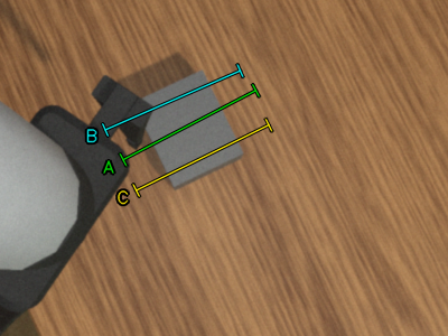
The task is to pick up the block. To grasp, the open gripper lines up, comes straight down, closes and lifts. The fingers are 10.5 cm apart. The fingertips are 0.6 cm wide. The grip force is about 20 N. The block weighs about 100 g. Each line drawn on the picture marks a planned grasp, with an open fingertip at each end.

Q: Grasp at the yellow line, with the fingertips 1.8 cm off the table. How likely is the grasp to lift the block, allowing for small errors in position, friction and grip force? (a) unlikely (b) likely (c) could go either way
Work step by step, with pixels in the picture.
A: Open fingertips: (136, 190) and (268, 125)
Way in: clear.
The fingers overlap it by 1.4 cm from their tips.
Width at the pads: 5.3 cm
Once gripped, the pads press on it head-on.
Weight: about 100 g
Center of mass: (188, 131), 2.2 cm horizontally from the middle of where it's gripped
The pads can hold that.
Answer: b
